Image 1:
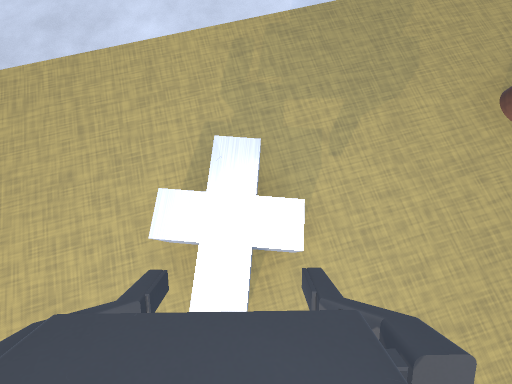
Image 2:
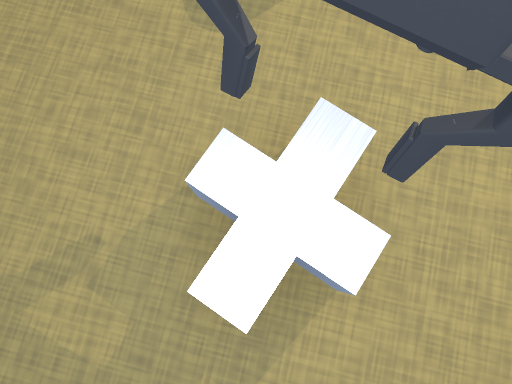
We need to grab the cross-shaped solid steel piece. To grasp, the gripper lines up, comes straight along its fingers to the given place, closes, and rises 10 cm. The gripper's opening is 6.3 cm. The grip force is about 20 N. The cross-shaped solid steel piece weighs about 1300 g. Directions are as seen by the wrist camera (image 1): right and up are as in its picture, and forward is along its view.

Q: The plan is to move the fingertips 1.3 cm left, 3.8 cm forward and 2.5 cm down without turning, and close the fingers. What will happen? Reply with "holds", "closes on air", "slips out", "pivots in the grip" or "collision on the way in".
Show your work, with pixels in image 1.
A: Open fingertips: (170, 296) and (269, 295)
Their height above the table: 0.6 cm
Way in: clear.
The fingers overlap it by 2.9 cm from their tips.
Width at the pads: 3.0 cm
Once gripped, the pads press on it head-on.
Weight: about 1300 g
Center of mass: (231, 222)
That's more twist than the pads can resist.
Answer: pivots in the grip

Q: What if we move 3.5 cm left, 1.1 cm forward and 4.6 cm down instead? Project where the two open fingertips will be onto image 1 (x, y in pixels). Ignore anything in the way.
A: (107, 360) and (229, 358)

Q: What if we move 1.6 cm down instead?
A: (168, 313) and (301, 311)
